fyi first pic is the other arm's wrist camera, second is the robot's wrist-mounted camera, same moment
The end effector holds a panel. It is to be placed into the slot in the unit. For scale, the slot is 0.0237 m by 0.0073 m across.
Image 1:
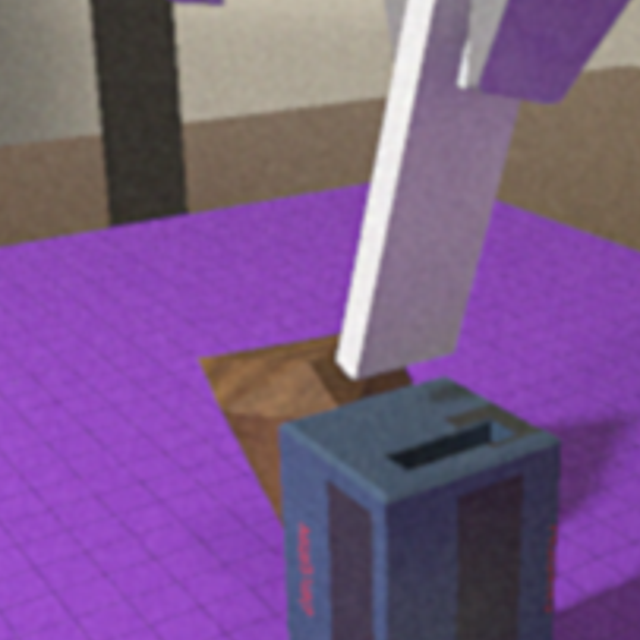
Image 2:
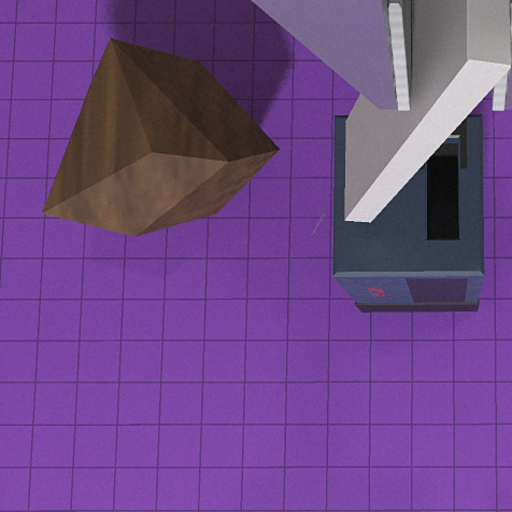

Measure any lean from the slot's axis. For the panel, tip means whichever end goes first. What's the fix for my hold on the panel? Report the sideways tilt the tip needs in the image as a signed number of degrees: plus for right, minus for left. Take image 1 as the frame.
11°
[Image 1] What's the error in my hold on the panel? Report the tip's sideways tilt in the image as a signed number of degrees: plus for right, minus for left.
-11°
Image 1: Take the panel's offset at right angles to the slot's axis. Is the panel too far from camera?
Yes
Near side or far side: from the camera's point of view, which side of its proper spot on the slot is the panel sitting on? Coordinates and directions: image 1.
Far side
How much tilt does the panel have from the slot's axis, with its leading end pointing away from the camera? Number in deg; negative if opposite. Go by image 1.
14
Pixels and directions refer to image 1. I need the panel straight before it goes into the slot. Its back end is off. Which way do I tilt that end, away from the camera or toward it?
Away from the camera.
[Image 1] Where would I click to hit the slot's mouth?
(451, 443)
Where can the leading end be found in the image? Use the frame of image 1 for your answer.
(396, 357)
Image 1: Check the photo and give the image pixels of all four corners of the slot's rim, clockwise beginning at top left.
(383, 453), (491, 418), (517, 433), (408, 470)
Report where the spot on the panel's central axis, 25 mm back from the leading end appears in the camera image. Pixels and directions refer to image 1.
(423, 243)
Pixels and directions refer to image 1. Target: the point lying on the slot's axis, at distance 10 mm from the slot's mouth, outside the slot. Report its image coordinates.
(452, 391)
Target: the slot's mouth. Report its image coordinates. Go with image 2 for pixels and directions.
(442, 187)
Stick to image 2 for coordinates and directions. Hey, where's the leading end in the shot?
(358, 171)
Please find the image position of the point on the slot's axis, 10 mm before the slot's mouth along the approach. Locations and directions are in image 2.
(442, 175)
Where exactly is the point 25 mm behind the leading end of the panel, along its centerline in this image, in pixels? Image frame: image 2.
(384, 133)
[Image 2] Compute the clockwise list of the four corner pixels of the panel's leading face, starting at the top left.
(345, 121), (371, 124), (370, 222), (344, 220)
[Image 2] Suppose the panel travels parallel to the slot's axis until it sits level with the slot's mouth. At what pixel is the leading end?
(362, 183)
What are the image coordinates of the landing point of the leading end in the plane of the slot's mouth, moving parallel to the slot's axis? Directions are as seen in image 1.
(397, 405)
